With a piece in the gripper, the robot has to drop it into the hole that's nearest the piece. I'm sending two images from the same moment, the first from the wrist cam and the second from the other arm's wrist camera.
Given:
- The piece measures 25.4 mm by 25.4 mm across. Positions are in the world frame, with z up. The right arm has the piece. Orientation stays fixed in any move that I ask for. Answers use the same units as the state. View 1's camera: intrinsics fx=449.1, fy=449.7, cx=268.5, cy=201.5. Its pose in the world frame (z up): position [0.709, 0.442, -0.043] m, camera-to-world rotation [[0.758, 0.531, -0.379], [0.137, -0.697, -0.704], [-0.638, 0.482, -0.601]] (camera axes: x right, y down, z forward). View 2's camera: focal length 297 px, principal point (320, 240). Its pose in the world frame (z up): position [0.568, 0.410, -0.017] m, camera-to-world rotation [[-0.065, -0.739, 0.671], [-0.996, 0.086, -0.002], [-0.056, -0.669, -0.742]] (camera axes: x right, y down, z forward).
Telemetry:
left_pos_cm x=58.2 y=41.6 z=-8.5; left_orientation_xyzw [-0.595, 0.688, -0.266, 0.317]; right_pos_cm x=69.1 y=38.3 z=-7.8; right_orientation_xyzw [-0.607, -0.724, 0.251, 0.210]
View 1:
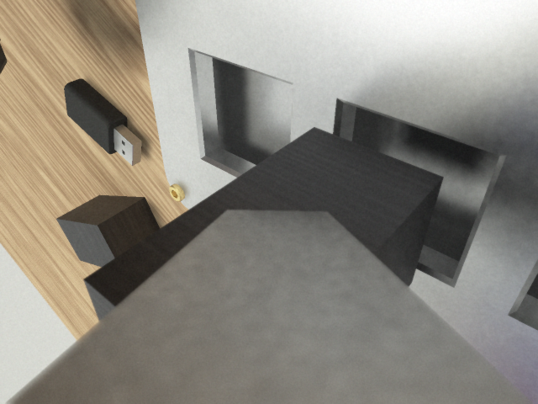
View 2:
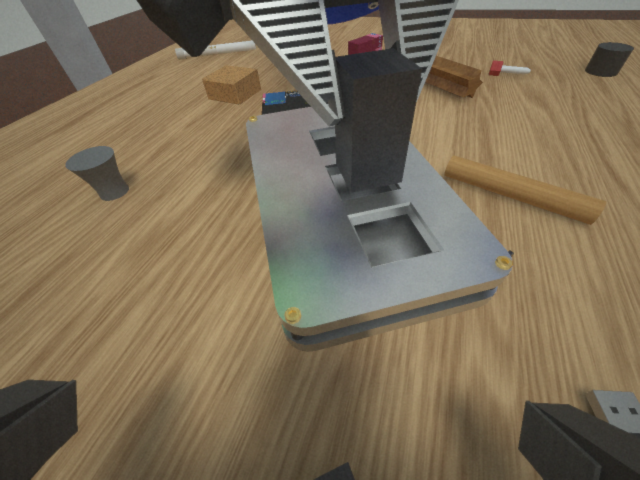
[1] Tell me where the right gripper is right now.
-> x=69.1 y=38.3 z=-7.8
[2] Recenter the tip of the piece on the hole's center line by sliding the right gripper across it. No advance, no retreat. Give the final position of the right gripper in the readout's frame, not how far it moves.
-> x=69.5 y=38.5 z=-7.8
